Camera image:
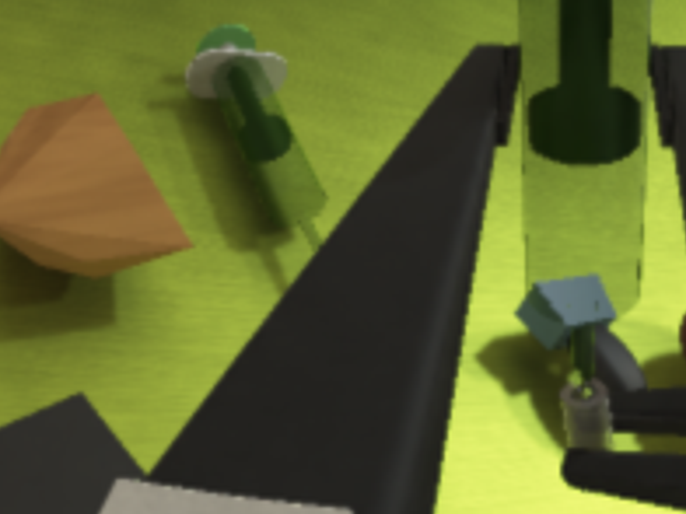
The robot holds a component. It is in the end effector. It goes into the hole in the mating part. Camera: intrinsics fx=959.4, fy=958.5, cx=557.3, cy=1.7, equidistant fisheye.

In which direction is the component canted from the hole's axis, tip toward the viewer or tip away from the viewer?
Away
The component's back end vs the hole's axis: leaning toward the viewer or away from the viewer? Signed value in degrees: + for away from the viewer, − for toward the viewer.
-2
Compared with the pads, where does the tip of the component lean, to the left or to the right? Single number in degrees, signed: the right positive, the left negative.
0
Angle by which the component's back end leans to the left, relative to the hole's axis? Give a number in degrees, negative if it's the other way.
-6
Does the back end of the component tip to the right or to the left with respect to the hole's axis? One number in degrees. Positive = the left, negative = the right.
-6
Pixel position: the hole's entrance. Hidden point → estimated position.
(583, 392)
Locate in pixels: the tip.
(582, 379)
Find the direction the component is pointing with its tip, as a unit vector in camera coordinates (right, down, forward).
[0.00, 0.94, 0.33]
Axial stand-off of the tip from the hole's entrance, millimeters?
3.1 mm
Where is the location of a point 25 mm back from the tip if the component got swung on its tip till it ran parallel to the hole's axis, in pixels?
(566, 272)
